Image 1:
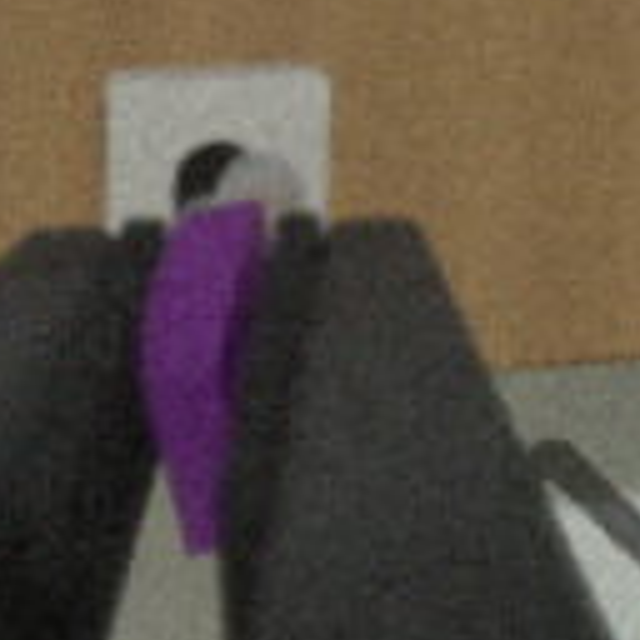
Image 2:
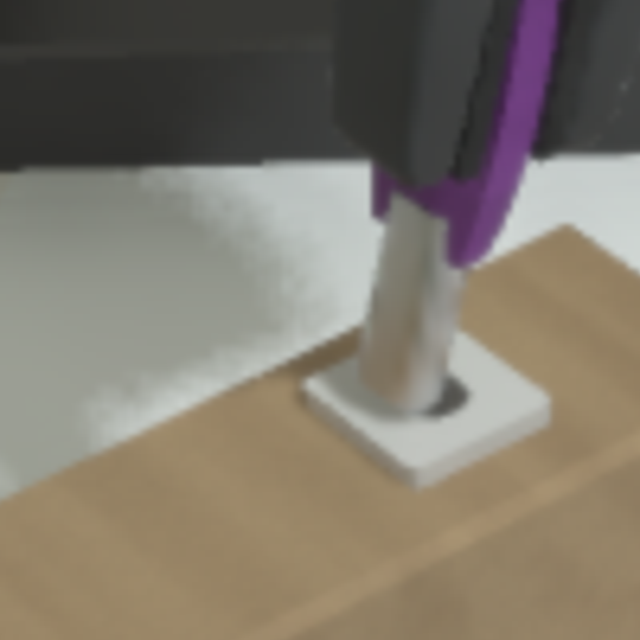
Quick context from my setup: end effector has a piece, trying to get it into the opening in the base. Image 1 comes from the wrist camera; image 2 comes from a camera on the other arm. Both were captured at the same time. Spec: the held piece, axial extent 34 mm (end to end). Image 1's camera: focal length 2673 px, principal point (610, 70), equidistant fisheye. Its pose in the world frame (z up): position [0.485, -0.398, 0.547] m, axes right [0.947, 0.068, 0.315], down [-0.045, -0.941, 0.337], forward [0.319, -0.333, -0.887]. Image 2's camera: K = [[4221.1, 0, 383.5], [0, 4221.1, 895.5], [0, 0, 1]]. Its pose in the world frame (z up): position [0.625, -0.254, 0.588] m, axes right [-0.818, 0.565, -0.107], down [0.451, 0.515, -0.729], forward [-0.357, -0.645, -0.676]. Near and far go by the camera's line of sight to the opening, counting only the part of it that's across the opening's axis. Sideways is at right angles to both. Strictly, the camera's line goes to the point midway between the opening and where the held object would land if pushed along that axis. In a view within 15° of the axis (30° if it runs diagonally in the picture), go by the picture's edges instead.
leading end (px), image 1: (264, 208)
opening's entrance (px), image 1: (217, 200)
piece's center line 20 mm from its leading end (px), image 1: (230, 342)
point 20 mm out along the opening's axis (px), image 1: (300, 373)
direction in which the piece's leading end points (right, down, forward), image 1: [-0.05, -0.24, 0.97]
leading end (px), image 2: (397, 385)
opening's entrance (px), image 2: (426, 391)
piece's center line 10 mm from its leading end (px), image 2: (425, 254)
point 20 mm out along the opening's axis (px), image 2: (394, 134)
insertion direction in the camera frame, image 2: [0.11, 0.73, 0.68]
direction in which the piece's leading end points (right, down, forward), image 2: [-0.18, 0.77, 0.61]
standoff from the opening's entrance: 0.0016 m
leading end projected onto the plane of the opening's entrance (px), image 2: (400, 404)
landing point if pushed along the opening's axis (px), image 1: (258, 197)
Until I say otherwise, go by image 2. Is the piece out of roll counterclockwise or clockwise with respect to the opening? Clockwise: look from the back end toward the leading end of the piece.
counterclockwise
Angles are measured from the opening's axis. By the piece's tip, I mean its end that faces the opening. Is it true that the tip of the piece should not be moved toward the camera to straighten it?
Yes
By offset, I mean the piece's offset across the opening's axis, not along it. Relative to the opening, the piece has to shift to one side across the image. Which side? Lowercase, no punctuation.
right
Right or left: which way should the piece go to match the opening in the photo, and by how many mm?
Right, 1.8 mm
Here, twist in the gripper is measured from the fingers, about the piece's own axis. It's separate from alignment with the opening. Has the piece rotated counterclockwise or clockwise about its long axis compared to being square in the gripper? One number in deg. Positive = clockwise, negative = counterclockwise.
-8.8
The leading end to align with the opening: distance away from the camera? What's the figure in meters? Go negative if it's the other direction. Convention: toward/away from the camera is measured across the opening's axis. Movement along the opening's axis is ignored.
0.0012
